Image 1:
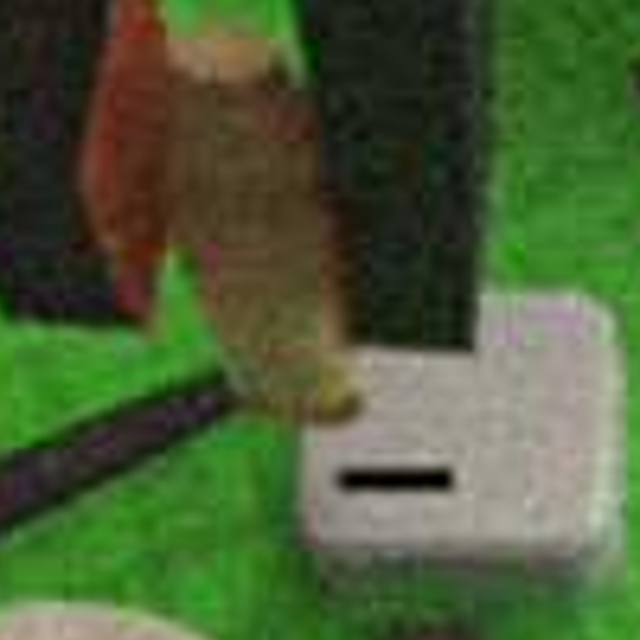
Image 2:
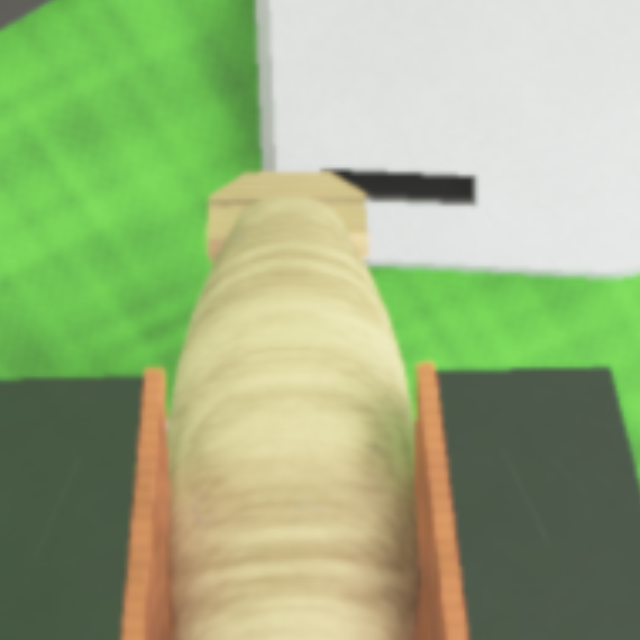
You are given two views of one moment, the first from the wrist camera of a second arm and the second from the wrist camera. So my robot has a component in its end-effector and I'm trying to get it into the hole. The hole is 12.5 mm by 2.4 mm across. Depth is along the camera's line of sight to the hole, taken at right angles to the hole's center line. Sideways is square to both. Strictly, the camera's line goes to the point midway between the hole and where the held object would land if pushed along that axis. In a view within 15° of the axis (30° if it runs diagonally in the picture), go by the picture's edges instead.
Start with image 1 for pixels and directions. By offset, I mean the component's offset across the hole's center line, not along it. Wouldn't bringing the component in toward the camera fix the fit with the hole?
Yes
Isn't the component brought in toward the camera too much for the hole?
No
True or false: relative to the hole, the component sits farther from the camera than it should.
True
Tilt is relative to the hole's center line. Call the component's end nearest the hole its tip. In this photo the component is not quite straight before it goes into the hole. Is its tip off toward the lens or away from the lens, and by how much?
Away from the lens, 5°
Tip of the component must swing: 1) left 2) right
2
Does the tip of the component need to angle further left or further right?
Further right
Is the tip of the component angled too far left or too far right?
Too far left
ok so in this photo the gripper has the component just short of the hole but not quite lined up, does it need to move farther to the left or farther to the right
farther to the right
